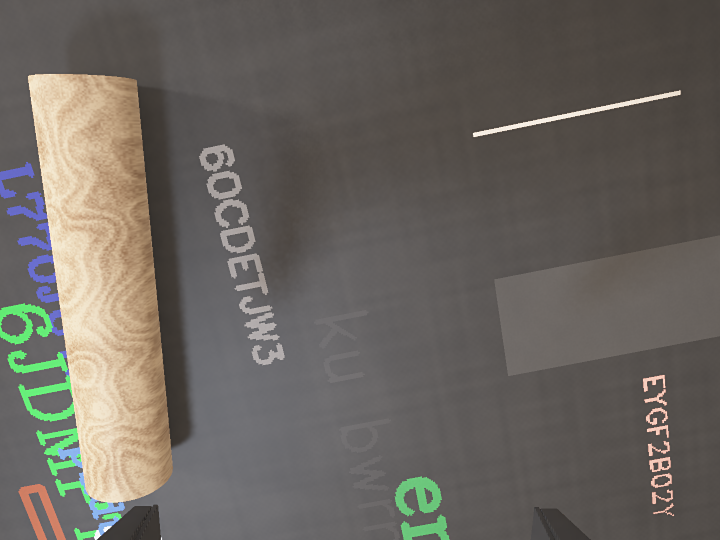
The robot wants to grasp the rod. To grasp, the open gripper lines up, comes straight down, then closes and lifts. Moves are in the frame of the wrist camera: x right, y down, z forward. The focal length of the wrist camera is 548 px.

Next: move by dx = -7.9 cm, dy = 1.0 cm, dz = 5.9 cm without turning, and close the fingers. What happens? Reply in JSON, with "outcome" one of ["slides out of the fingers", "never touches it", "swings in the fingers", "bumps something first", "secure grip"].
{"outcome": "secure grip"}

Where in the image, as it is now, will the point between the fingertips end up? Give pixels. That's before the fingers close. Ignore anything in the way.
(125, 474)

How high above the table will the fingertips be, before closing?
1.0 cm

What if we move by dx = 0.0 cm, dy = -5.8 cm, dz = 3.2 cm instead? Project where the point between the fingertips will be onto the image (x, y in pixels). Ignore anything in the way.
(349, 280)

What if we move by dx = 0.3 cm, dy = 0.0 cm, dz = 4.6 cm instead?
(359, 458)

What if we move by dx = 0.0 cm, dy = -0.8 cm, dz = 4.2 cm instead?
(350, 438)

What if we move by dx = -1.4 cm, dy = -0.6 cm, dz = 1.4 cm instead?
(297, 475)

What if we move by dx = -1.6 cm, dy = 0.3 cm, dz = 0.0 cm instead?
(280, 534)

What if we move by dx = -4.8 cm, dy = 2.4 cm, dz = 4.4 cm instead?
(202, 535)

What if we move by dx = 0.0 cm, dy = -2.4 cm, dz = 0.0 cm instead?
(347, 424)
